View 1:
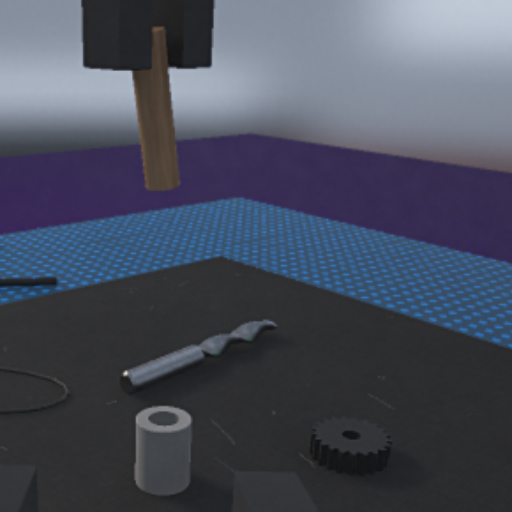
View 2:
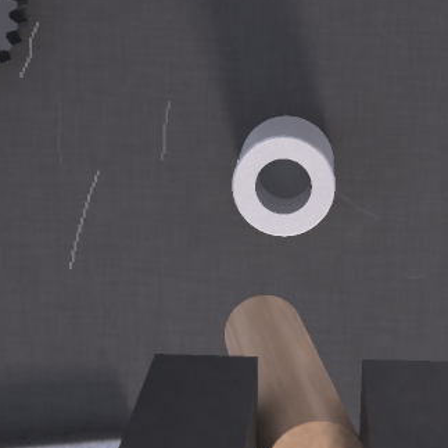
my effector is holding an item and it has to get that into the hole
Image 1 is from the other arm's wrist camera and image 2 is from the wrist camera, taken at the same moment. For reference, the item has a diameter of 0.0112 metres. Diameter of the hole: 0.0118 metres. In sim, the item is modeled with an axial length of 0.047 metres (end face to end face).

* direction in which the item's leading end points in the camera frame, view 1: [0.13, 0.83, 0.54]
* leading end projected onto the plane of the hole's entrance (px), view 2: [282, 204]
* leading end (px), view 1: [162, 185]
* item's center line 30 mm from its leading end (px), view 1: [152, 89]
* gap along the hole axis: 85.7 mm

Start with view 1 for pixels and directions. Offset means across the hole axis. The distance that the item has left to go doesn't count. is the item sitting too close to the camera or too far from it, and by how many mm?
too far from the camera, 3.0 mm

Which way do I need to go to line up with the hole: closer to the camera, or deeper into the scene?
Closer to the camera.
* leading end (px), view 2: [263, 332]
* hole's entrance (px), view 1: [163, 418]
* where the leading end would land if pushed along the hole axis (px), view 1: [158, 414]

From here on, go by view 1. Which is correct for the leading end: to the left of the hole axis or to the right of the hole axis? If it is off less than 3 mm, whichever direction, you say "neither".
neither

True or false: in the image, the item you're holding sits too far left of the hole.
True

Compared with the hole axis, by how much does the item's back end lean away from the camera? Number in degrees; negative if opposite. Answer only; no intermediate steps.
-6
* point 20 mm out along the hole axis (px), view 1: [165, 370]
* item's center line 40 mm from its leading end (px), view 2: [307, 445]
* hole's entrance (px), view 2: [283, 186]
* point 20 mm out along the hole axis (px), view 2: [280, 207]

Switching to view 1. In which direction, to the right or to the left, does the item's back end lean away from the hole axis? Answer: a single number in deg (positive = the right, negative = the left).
-7

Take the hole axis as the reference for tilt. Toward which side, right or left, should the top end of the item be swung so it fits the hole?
right
